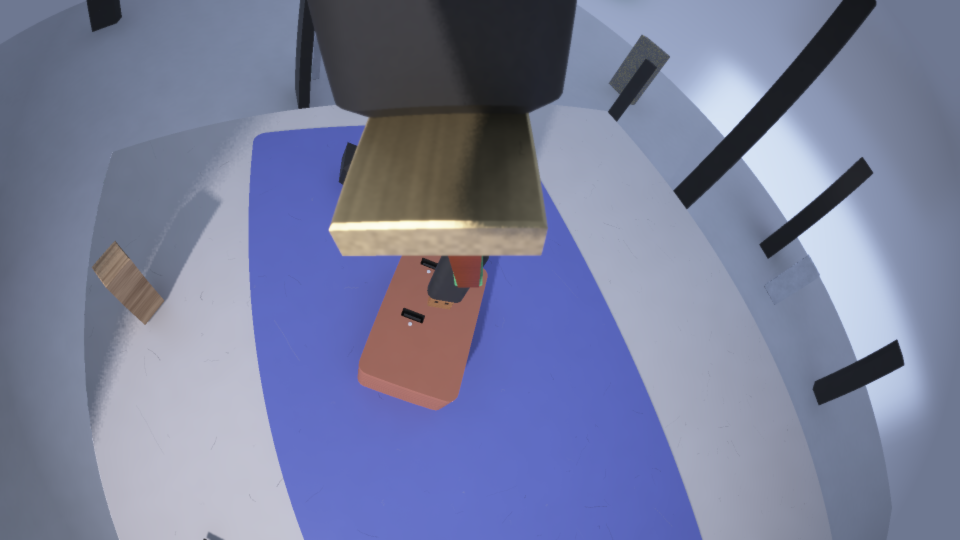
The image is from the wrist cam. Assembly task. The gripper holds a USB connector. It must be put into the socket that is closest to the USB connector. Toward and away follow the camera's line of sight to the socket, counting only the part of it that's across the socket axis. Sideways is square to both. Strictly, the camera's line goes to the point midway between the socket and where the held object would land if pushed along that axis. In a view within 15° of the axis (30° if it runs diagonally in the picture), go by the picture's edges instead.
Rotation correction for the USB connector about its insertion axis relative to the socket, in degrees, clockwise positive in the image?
+13
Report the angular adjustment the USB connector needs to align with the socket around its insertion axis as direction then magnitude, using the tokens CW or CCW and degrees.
CW 13
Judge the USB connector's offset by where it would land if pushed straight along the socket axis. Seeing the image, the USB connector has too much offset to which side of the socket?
The right
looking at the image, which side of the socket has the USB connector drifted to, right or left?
right
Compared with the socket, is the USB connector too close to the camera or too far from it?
Too far
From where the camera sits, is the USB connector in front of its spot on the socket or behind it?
behind
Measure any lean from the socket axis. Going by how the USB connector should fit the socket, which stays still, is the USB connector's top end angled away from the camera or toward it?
The top end is angled 3 degrees away from the camera.
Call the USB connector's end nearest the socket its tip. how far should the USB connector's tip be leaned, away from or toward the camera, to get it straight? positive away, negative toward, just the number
+3°
